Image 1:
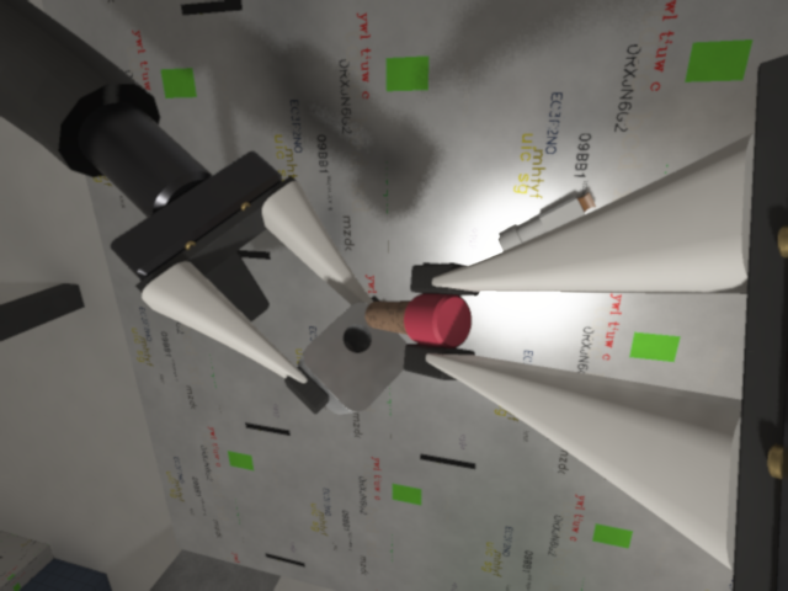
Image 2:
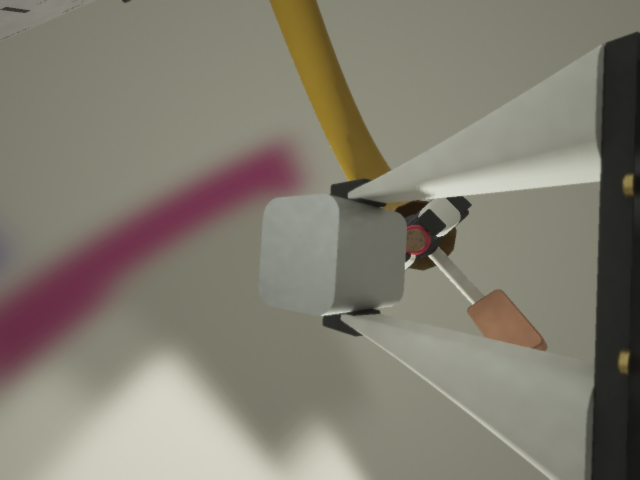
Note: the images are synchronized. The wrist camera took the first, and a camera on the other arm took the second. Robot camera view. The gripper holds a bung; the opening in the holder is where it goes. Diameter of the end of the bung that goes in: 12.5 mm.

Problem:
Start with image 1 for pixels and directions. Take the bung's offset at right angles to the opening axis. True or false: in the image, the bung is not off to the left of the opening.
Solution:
True
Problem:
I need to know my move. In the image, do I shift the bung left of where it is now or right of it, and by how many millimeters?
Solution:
Left of it, 1.9 mm
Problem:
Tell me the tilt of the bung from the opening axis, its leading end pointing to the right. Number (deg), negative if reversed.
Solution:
-21
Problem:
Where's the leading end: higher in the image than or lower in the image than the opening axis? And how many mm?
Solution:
higher, 4.7 mm
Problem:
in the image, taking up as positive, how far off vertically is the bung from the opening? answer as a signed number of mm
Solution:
+4.7 mm
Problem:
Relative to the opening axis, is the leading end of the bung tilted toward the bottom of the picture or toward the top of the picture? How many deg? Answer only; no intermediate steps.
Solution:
up, 14°
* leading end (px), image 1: [376, 314]
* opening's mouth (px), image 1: [357, 338]
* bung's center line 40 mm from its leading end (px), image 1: [443, 320]
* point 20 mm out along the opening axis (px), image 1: [366, 329]
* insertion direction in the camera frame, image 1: [-0.27, 0.27, 0.92]
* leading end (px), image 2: [413, 241]
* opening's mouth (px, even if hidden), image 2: [379, 247]
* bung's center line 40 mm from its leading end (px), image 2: [415, 239]
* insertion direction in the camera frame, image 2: [-0.66, -0.07, -0.75]
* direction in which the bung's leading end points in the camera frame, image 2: [-0.28, 0.02, -0.96]
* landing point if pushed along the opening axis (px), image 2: [383, 236]
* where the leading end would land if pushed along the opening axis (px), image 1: [361, 328]
